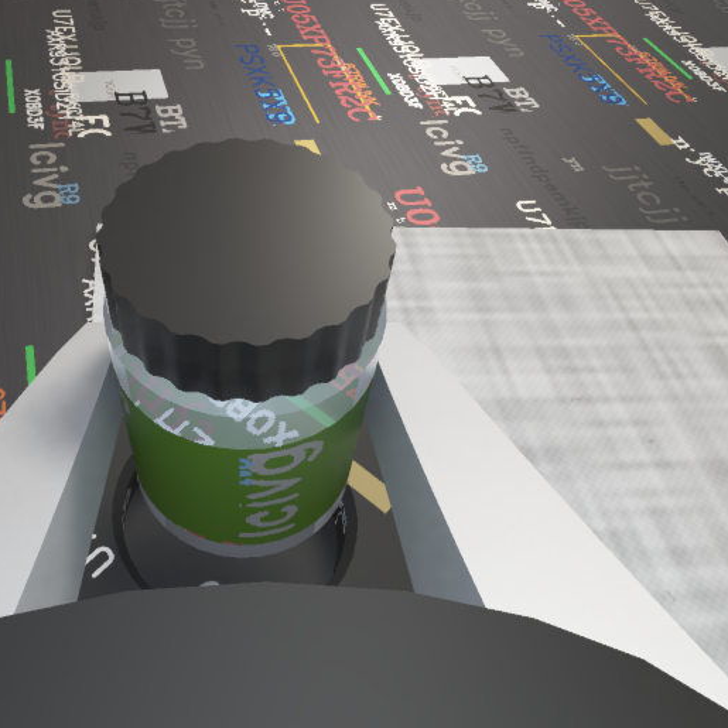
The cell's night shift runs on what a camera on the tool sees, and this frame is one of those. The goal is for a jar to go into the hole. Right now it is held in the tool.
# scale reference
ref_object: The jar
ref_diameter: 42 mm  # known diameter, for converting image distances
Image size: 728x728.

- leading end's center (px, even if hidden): x=242, y=459
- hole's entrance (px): x=236, y=507
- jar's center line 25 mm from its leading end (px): x=243, y=388
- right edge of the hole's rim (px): x=347, y=530
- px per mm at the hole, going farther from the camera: 4.4
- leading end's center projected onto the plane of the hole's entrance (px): x=237, y=487
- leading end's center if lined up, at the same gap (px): x=241, y=480
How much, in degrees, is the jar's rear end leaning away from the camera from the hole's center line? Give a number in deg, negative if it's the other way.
-2.7
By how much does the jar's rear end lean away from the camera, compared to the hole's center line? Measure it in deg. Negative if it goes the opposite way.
-2.7
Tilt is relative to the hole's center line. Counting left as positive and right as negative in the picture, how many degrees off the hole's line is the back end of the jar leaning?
4.9°
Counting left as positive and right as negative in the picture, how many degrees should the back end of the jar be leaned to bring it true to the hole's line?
-4.9°
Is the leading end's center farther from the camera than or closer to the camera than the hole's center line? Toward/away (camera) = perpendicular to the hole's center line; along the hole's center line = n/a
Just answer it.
farther
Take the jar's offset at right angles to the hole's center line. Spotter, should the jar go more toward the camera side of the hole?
Yes
